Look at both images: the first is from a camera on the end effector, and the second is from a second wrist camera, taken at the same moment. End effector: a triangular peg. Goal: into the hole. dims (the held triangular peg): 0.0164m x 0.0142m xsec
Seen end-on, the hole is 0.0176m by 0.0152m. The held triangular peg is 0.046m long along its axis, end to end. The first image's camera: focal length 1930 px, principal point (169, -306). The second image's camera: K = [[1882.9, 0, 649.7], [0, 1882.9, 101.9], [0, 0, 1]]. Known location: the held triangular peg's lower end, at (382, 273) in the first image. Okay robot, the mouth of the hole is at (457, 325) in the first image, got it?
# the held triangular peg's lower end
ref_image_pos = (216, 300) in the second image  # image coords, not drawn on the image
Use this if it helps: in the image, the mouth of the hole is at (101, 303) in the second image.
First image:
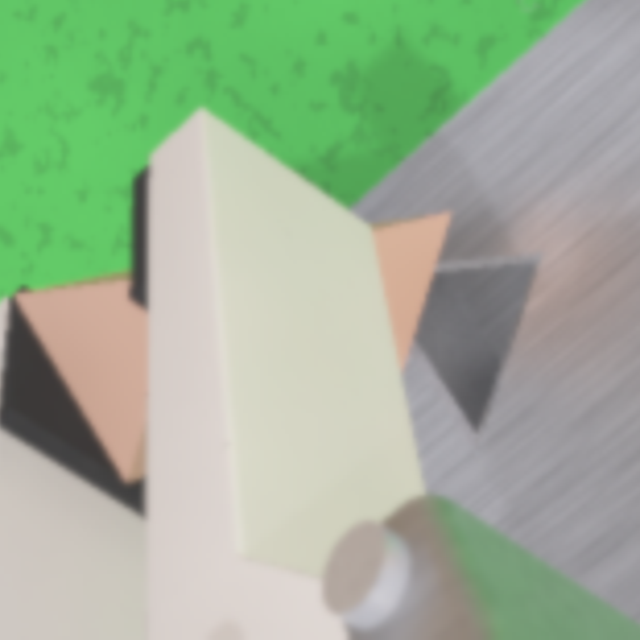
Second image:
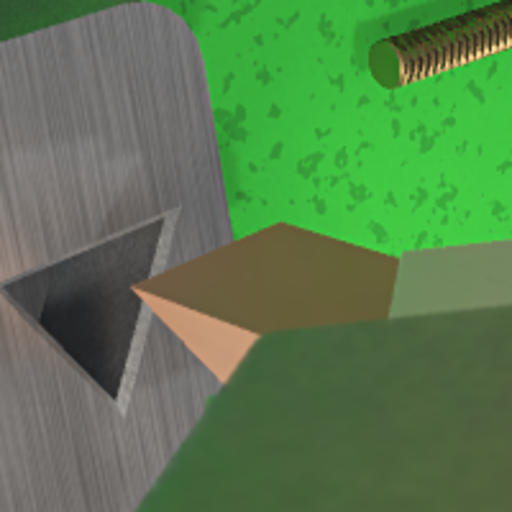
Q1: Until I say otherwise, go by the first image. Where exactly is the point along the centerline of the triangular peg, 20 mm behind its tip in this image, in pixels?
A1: (279, 302)
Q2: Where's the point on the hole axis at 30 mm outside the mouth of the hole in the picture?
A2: (296, 357)
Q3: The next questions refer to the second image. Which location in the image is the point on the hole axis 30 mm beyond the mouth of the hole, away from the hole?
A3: (328, 376)
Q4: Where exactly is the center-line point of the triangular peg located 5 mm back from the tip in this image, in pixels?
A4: (250, 313)
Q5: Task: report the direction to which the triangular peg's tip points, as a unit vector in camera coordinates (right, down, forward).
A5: [-0.75, -0.15, 0.65]
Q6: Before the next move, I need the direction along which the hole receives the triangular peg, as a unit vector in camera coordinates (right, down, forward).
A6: [-0.79, -0.13, 0.61]
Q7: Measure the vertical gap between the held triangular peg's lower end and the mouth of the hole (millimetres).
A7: 8.5
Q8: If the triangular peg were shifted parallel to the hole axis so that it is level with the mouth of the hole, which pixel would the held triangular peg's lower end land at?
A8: (157, 283)
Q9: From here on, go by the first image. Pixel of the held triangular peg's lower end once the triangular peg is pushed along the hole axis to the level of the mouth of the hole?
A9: (424, 267)
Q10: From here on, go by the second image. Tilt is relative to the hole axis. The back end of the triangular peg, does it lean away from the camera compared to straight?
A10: No
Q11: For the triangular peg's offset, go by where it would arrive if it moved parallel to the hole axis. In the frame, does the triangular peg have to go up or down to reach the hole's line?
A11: It has to go down in the frame.
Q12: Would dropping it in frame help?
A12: Yes
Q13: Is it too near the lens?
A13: No
